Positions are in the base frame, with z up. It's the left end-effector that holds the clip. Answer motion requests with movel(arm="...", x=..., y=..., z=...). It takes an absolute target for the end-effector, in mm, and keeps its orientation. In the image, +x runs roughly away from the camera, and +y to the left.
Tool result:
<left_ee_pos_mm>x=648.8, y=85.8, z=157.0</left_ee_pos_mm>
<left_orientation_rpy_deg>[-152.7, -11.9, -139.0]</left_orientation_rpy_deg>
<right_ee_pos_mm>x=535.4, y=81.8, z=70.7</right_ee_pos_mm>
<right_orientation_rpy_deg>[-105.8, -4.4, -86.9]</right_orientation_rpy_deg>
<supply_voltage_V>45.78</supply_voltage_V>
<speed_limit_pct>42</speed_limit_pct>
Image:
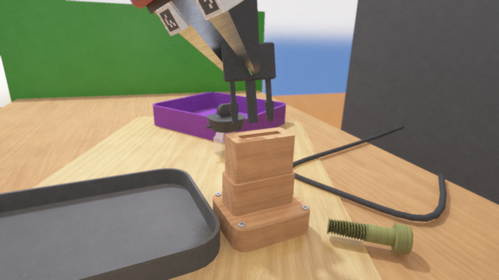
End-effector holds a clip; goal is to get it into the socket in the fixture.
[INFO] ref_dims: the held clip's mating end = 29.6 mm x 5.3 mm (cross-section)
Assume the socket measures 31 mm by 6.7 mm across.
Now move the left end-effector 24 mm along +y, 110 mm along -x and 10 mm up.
movel(arm="left", x=538.8, y=109.8, z=167.0)

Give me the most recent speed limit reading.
42%
